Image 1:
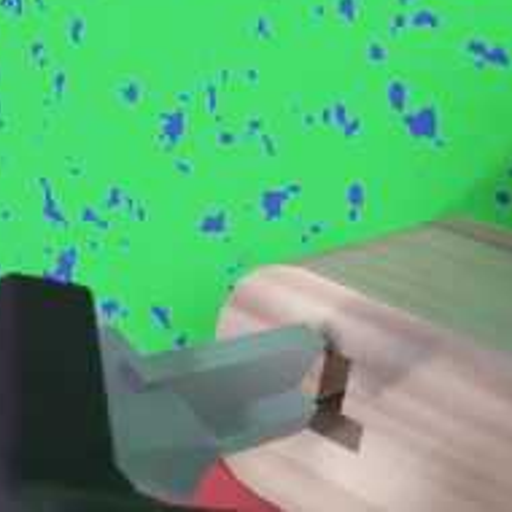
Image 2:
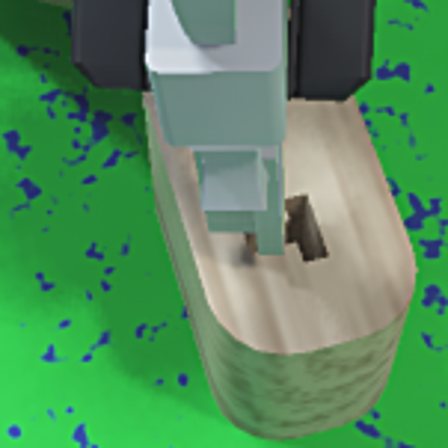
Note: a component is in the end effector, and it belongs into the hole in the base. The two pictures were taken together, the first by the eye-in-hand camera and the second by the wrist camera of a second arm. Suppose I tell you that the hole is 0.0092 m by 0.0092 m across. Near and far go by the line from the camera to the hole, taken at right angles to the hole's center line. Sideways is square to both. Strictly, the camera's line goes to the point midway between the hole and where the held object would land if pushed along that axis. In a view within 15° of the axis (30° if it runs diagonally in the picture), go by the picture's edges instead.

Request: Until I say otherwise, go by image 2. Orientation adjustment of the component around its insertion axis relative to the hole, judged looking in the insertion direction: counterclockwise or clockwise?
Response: counterclockwise
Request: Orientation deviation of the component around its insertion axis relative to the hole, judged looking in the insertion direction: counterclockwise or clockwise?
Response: clockwise
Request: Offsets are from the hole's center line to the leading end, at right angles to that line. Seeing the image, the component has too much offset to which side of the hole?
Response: The left
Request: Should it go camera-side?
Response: No.
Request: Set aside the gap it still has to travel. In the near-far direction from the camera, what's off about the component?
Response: It's too near the camera.
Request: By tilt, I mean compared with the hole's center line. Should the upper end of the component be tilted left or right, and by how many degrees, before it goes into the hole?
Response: Right, 4 degrees
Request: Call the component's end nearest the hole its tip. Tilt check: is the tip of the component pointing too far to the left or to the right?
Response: right
